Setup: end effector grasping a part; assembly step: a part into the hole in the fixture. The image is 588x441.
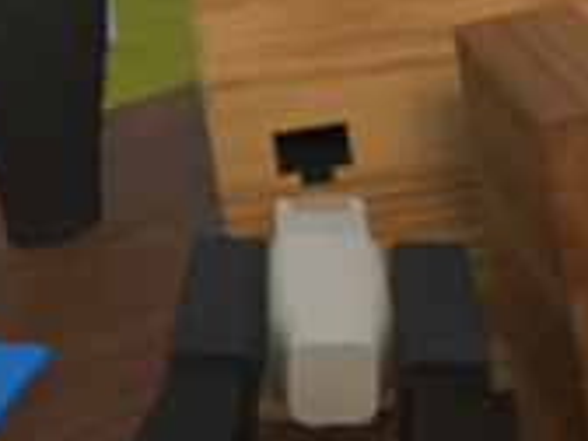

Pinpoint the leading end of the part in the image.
(318, 222)
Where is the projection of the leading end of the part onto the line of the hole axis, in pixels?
(310, 223)
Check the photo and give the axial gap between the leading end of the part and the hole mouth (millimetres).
22.7 mm
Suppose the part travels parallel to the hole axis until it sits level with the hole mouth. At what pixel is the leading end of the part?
(320, 147)
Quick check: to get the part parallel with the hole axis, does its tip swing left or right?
right
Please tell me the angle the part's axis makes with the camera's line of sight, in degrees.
26 deg
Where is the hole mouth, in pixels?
(312, 148)
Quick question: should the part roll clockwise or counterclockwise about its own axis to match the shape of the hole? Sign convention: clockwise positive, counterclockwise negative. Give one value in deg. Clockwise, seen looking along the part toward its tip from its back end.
-10
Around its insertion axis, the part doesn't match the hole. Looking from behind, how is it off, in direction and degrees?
Clockwise by 10°
